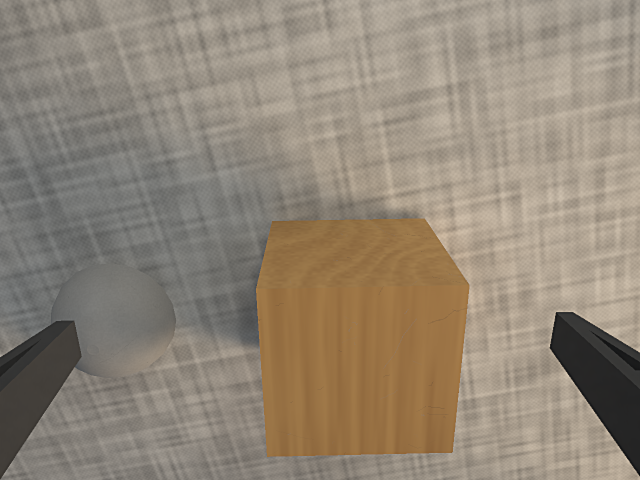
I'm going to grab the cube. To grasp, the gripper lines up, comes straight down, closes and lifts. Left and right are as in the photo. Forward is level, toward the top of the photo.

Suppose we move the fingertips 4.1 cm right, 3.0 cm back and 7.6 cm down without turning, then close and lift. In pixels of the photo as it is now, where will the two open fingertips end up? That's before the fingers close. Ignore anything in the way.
(293, 298) and (557, 294)

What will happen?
A finger hits the cube on the way in.

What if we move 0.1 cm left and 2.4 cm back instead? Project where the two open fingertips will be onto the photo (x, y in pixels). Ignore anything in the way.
(93, 430) and (532, 421)

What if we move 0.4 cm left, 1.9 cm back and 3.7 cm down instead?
(130, 325) and (469, 319)
